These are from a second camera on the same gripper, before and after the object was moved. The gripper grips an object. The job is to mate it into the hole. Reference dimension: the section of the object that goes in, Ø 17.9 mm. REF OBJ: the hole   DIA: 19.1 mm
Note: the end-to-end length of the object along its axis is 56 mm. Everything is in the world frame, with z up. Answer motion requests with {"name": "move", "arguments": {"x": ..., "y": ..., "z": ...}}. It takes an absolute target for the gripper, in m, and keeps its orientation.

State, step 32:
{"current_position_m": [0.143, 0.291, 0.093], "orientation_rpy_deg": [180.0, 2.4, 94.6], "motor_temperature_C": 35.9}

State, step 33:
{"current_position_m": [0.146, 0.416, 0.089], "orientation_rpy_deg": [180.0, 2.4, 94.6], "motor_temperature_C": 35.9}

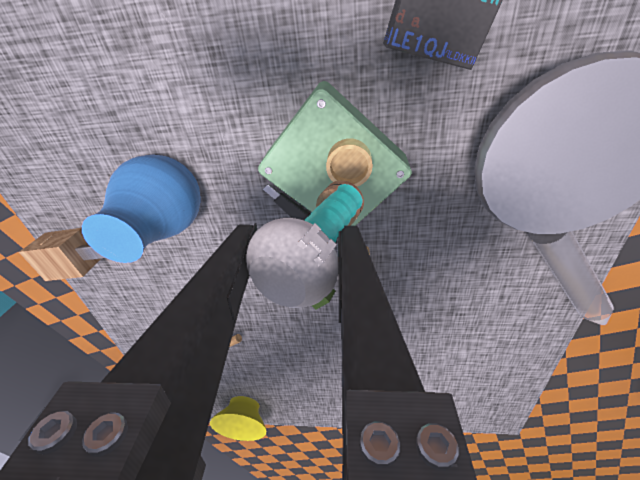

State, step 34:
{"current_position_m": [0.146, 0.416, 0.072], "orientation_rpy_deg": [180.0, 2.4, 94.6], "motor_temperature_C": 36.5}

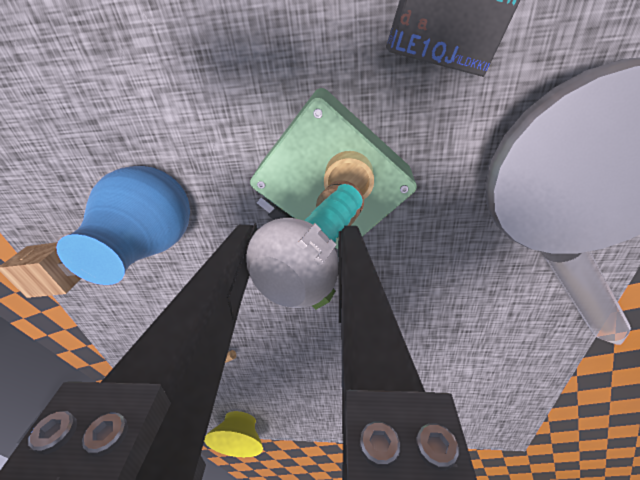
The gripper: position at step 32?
[0.143, 0.291, 0.093]
